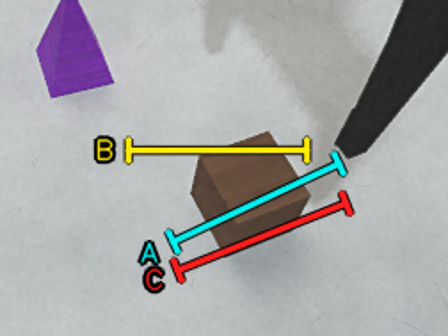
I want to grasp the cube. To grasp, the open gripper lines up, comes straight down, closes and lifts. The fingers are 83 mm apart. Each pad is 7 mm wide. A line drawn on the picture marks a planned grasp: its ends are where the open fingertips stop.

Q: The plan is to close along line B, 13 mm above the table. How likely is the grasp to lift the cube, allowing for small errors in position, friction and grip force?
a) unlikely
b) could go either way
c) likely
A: a
